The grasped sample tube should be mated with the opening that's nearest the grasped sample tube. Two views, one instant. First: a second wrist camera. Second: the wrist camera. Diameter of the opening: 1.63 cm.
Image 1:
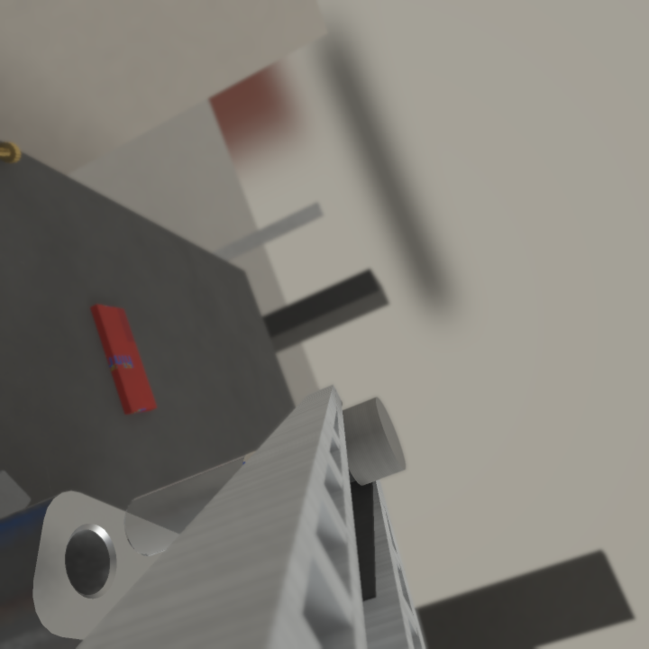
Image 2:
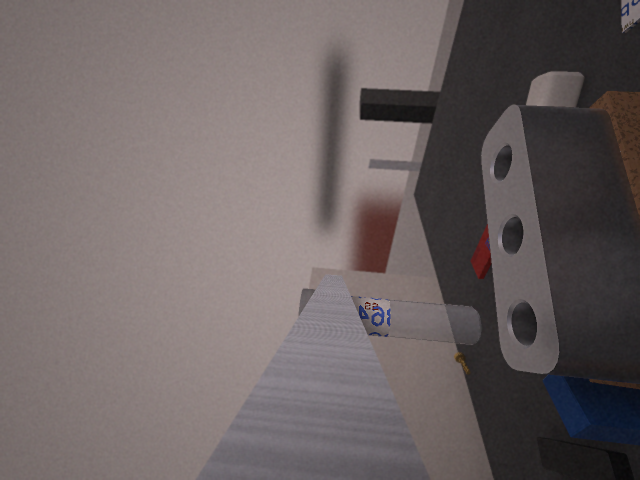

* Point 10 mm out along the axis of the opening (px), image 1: [123, 547]
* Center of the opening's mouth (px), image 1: [92, 559]
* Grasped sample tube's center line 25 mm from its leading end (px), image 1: [225, 495]
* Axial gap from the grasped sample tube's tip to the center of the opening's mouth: 17.1 mm
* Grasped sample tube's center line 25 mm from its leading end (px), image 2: [409, 319]
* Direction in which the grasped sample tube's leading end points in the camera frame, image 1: [-0.90, 0.39, 0.18]
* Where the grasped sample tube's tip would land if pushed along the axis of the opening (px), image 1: [87, 547]
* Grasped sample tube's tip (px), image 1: [141, 526]
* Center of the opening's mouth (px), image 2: [520, 323]
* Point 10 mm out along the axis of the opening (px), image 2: [494, 320]
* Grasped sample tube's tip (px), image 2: [473, 325]
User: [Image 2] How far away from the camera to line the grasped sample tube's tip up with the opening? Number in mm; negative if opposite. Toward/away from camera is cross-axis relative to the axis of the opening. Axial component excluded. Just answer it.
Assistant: -2.3
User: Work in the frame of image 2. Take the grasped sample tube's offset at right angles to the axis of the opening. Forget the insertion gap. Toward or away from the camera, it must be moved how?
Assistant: Toward the camera
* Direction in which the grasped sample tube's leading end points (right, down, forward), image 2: [1.00, 0.08, -0.06]
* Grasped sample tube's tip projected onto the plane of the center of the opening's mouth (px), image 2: [517, 329]
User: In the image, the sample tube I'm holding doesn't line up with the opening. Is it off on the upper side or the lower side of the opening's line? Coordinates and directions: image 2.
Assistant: lower
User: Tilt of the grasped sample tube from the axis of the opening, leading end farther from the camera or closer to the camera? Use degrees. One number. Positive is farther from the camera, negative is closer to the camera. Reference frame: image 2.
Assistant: 0
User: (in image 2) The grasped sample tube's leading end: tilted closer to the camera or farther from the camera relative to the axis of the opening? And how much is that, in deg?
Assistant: 0°
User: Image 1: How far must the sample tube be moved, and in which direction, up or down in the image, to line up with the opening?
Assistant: 3.3 mm down
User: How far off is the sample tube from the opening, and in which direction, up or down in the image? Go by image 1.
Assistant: 3.3 mm up
